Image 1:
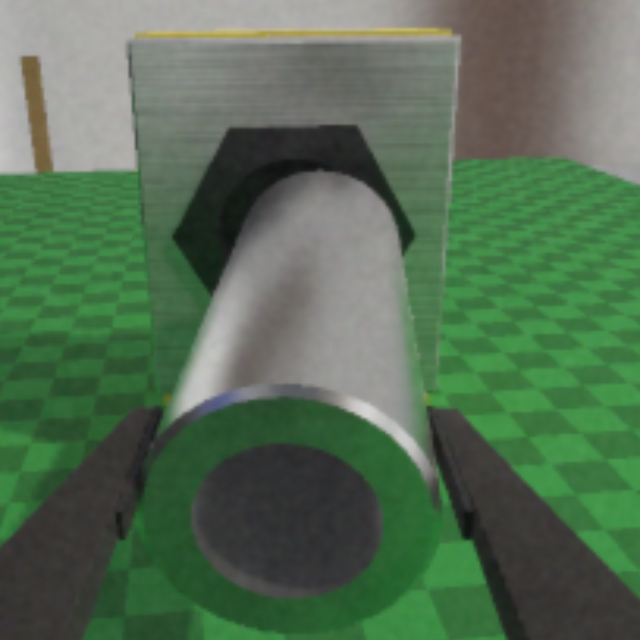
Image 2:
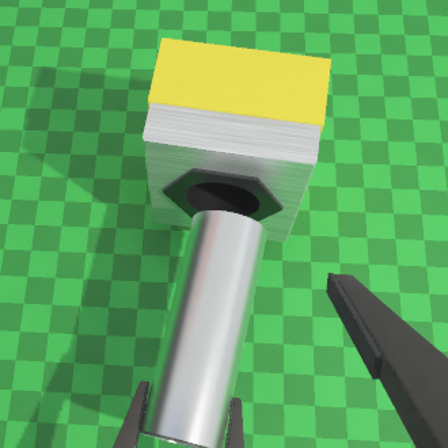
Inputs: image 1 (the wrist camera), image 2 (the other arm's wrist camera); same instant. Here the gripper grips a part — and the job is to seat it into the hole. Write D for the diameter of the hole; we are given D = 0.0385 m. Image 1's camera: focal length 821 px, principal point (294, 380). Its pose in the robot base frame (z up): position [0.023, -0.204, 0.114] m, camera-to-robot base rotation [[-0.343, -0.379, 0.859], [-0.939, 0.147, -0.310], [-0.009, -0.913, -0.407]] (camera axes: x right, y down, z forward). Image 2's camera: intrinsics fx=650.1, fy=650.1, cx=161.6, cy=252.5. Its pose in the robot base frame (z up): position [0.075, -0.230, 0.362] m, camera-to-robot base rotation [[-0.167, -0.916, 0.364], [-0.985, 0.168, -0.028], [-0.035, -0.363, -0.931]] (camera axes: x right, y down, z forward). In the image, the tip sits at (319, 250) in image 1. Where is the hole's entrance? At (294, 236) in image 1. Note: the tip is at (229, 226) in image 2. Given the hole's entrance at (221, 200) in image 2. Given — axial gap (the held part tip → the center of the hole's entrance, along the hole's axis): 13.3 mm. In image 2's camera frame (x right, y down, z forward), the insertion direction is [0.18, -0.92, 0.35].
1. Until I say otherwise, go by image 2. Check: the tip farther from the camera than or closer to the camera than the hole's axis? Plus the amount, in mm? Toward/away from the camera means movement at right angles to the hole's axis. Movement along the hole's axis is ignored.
0.0 mm
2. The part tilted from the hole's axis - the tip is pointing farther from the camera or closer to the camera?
Closer
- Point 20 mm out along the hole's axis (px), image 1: (294, 257)
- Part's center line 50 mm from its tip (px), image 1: (309, 335)
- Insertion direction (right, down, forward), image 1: [0.00, -0.41, 0.91]
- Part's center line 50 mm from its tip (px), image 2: (207, 322)
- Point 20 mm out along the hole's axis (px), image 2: (215, 236)
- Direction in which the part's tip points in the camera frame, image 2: [0.24, -0.92, 0.29]
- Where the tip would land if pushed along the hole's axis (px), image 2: (233, 202)
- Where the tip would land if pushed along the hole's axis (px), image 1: (318, 236)
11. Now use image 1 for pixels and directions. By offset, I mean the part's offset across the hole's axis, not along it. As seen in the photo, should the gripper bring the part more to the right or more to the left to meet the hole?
It should bring it more to the left.
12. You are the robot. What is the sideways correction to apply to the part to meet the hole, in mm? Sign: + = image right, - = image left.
-6.0 mm
